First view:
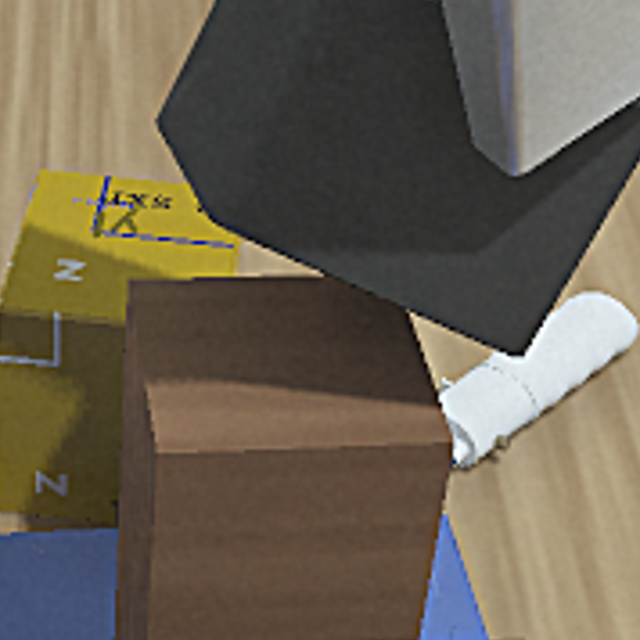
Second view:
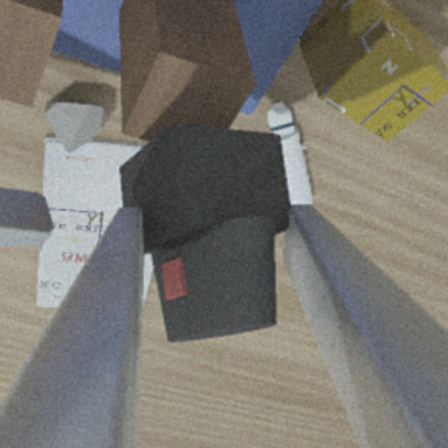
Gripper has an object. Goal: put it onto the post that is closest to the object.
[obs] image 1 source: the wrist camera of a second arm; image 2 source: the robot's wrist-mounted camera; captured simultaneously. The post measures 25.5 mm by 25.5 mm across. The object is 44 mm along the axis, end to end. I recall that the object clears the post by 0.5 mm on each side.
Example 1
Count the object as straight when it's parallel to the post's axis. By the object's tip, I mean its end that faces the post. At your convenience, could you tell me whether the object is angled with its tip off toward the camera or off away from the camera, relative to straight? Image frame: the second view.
Toward

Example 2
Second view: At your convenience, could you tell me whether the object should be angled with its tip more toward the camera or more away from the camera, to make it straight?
Away

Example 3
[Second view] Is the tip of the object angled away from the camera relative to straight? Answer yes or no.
no

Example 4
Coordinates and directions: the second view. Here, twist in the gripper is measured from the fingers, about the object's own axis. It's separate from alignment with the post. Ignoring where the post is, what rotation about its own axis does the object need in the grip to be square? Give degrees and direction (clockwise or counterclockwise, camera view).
27° counterclockwise

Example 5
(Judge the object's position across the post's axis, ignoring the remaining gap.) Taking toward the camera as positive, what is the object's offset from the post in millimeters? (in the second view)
-5.1 mm

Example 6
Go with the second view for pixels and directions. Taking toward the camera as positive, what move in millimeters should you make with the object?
5.1 mm

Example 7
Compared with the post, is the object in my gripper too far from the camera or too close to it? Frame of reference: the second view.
It's too far from the camera.

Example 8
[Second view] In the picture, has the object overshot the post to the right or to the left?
It has overshot to the right.
